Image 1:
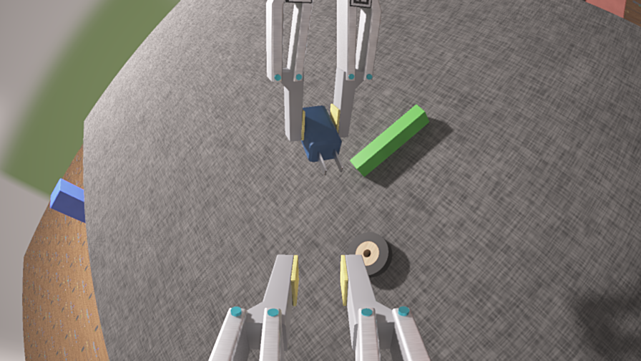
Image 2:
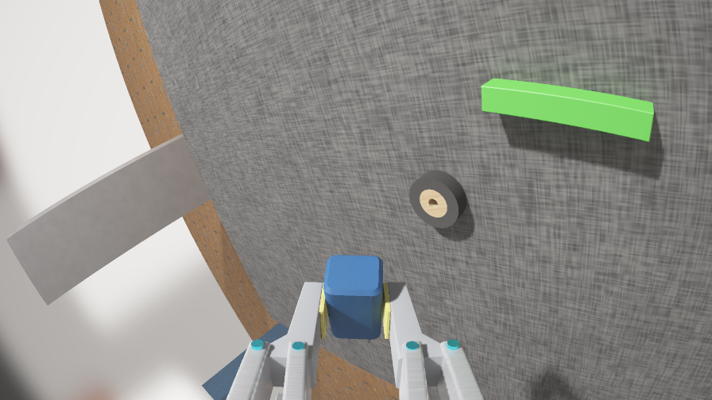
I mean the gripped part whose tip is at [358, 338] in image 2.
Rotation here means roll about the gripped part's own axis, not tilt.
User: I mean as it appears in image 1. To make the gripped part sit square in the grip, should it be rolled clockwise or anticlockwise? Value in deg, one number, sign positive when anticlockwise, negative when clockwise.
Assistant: -4
